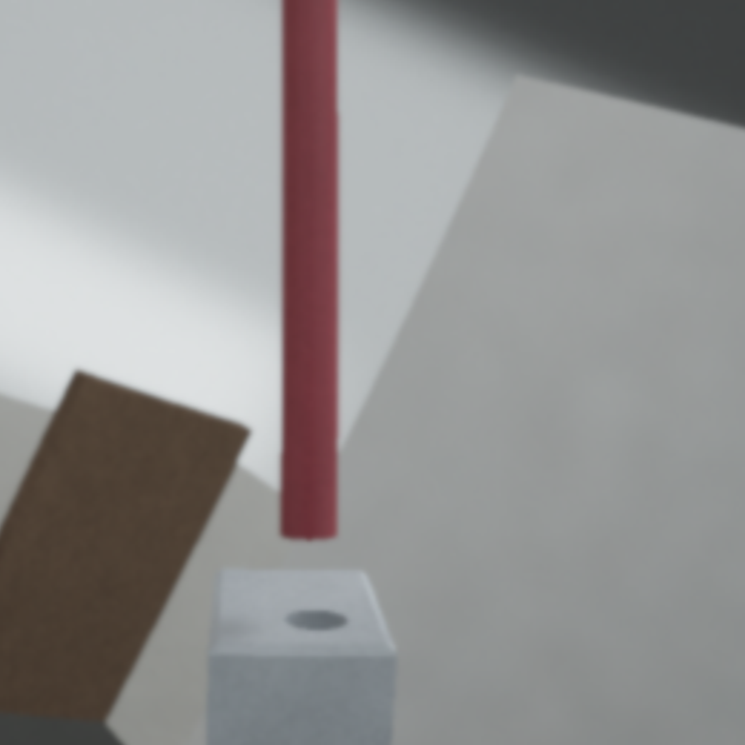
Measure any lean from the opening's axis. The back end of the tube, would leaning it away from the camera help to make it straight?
No
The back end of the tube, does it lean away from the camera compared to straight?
Yes
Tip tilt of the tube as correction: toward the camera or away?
As correction, the tip should be tilted 4° away from the camera.
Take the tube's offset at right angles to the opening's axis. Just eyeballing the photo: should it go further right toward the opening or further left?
It should go further right.
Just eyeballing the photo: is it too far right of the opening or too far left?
It's too far left.
